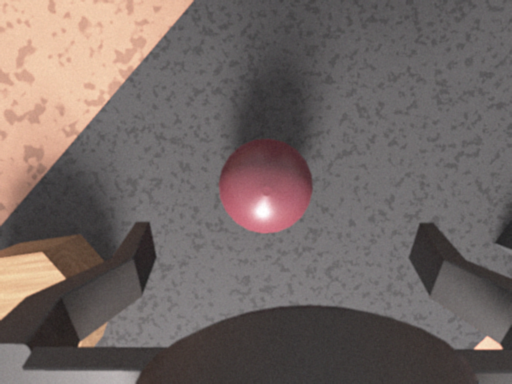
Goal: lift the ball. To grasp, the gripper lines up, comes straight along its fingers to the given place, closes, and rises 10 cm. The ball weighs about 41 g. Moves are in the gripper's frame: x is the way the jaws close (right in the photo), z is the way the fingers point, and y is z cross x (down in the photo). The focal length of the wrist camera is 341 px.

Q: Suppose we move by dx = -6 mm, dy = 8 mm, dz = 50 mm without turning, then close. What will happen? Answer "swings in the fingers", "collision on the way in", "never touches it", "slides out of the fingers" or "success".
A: success

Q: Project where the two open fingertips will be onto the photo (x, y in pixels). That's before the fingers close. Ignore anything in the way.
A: (169, 191) and (361, 191)
